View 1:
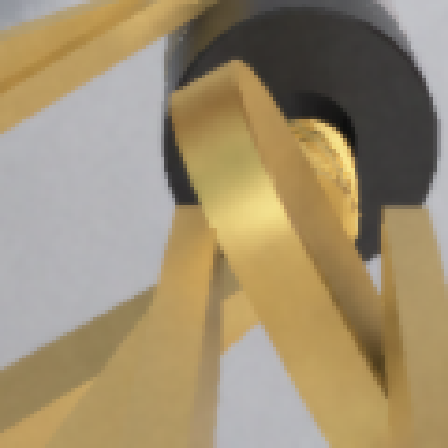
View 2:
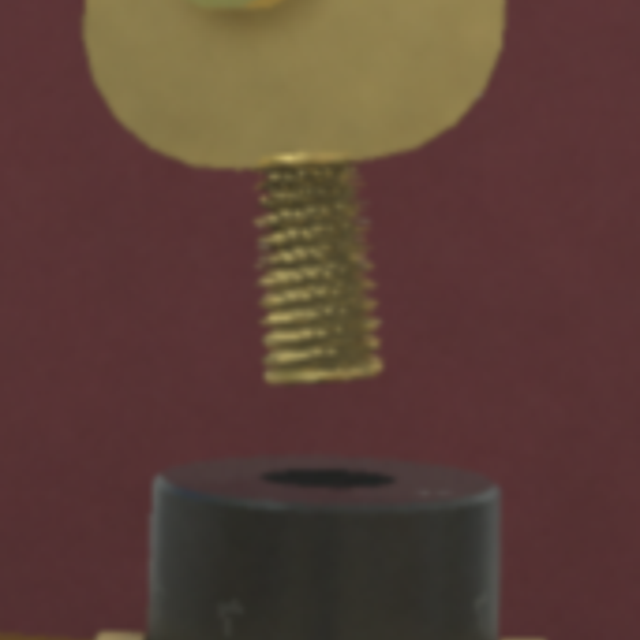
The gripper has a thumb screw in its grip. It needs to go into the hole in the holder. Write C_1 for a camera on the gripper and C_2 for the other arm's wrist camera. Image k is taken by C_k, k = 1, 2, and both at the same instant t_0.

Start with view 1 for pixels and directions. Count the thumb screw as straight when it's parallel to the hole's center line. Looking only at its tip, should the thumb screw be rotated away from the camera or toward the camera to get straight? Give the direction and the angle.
Toward the camera, 5°
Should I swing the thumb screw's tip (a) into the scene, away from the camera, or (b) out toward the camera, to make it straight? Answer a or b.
b
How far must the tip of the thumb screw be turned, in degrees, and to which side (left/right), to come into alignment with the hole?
3 degrees, left
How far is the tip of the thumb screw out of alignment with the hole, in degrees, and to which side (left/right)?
3 degrees, right
